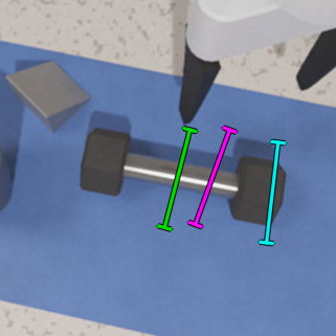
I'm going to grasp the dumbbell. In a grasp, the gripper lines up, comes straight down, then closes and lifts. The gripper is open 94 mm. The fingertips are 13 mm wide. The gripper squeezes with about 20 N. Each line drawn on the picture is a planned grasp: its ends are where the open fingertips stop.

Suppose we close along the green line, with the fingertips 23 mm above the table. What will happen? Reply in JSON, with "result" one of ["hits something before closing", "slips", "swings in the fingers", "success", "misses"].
{"result": "success"}
